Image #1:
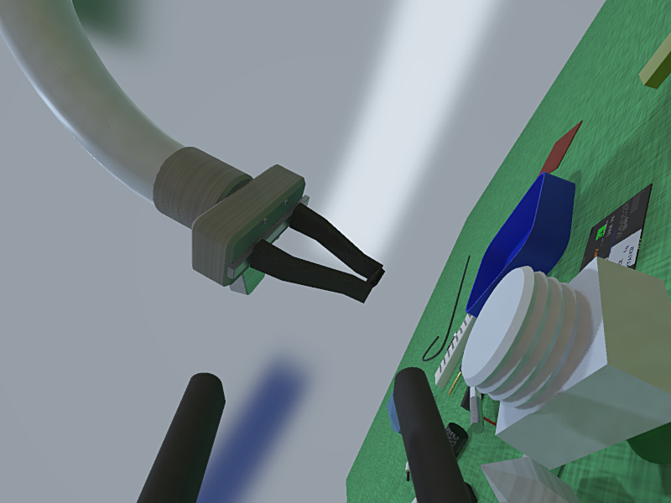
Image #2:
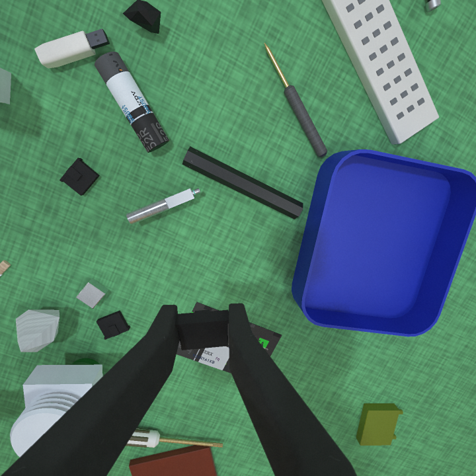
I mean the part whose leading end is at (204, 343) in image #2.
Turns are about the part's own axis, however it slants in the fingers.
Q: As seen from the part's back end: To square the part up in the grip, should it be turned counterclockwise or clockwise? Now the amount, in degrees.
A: clockwise, 4°
